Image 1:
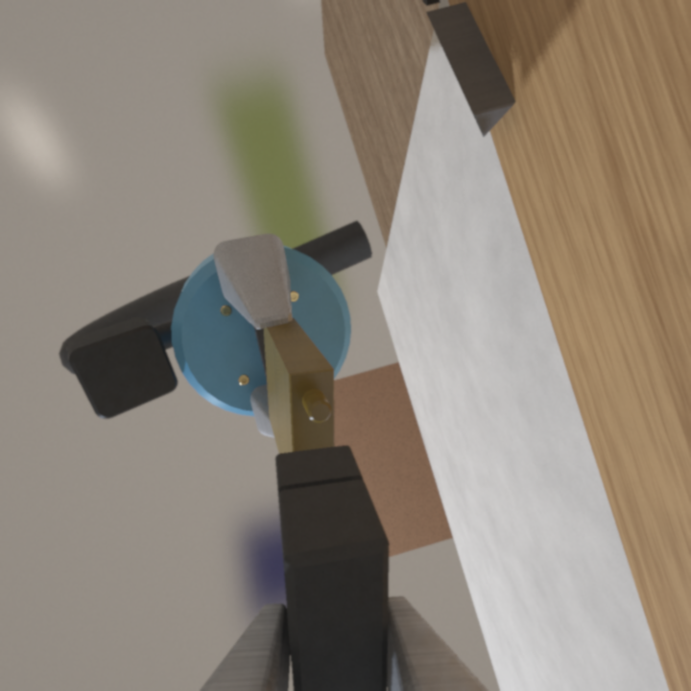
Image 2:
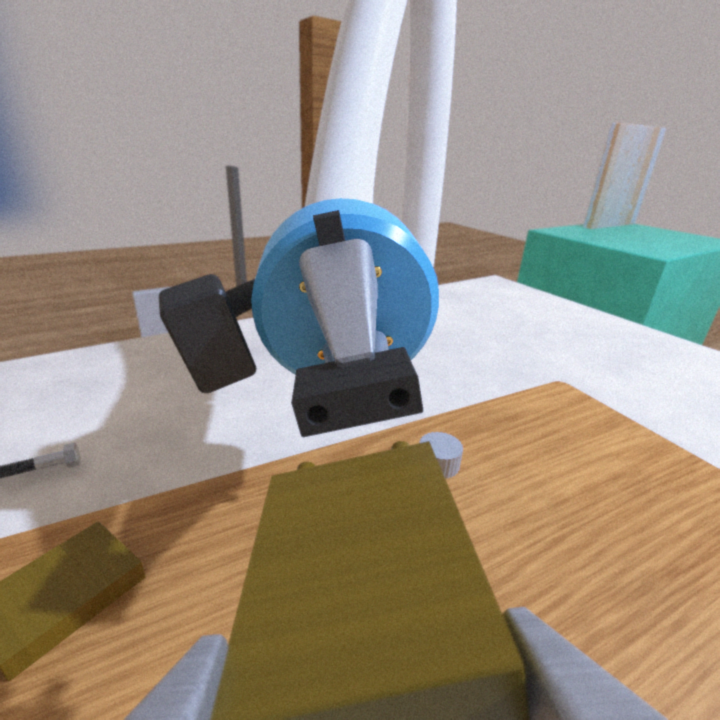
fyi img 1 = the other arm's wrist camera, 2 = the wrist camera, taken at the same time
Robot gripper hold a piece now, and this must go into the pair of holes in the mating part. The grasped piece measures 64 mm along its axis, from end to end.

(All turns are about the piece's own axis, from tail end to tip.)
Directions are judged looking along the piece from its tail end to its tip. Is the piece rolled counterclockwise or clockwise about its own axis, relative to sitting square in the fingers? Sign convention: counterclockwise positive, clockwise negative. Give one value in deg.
9
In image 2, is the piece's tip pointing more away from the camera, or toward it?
Away
